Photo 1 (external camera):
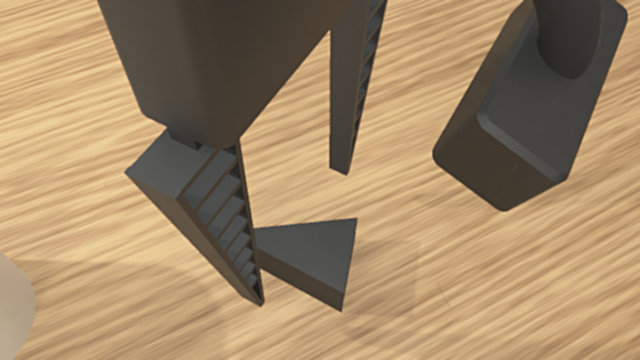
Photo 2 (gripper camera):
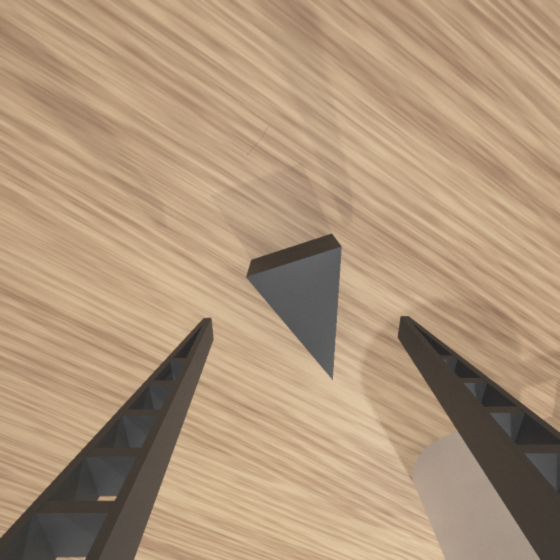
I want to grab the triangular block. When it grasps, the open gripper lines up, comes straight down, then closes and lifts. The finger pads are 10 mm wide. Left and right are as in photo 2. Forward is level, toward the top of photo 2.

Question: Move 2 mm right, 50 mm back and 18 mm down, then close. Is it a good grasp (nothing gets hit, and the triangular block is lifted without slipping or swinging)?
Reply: No
